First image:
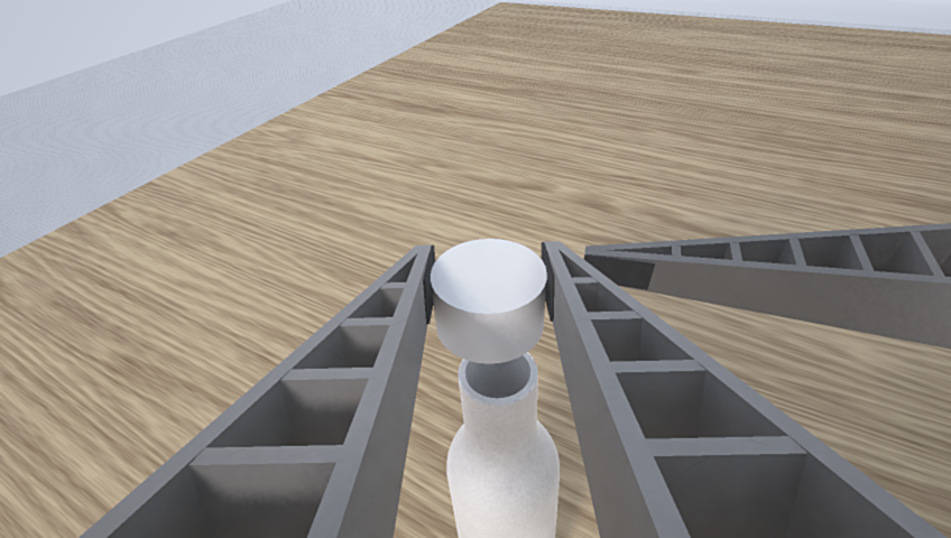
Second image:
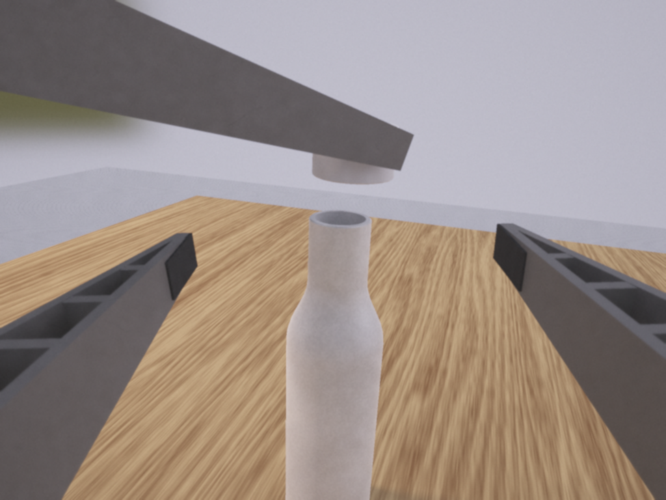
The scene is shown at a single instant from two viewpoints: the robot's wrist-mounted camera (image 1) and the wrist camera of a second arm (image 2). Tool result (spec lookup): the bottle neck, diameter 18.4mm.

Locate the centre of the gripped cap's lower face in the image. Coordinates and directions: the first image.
[489, 323]

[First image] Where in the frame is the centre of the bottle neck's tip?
[497, 371]

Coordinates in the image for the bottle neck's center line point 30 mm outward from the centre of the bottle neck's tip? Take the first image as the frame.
[492, 270]

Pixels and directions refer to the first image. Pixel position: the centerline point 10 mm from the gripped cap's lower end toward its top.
[488, 289]

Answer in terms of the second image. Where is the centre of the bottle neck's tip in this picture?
[340, 217]

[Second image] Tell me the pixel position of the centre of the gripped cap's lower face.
[352, 175]

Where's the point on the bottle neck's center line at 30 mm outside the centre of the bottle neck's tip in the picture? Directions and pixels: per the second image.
[345, 111]

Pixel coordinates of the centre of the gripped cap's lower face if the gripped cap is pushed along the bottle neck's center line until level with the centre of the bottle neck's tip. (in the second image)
[350, 216]

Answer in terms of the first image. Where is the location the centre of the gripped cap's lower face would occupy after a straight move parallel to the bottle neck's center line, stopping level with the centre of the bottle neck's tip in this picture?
[492, 360]

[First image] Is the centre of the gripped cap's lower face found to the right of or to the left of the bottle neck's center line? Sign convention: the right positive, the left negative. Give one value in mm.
-1

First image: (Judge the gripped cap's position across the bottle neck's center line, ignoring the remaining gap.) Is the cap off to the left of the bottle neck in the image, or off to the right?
It's off to the left.

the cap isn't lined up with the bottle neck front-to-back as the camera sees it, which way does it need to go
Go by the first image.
forward, toward the camera

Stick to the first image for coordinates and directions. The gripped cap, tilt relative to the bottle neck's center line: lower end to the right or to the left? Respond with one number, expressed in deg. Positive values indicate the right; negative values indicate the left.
-1.4

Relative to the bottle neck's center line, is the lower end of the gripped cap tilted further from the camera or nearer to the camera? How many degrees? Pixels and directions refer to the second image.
1.4° further

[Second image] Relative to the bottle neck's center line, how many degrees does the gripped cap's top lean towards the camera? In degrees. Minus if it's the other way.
1.4

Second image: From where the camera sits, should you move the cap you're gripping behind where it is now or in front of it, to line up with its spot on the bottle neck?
In front

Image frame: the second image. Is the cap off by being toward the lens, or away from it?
Away from the lens, 2 mm.
